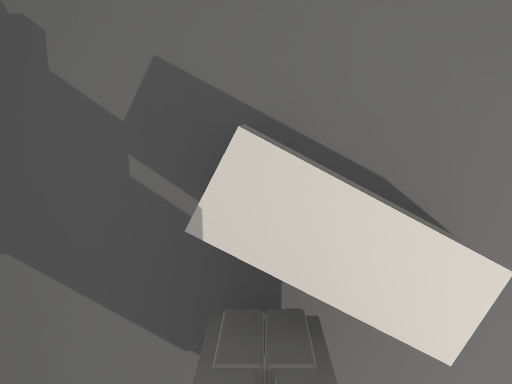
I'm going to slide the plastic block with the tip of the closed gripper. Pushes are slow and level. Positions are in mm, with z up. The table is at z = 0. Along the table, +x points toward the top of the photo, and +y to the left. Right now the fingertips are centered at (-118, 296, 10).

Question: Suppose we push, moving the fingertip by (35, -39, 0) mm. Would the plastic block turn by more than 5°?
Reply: Yes

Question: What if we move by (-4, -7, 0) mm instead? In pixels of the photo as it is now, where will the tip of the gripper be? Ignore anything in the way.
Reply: (290, 368)

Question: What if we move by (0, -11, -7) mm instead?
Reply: (301, 339)

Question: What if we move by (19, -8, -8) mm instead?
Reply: (295, 274)
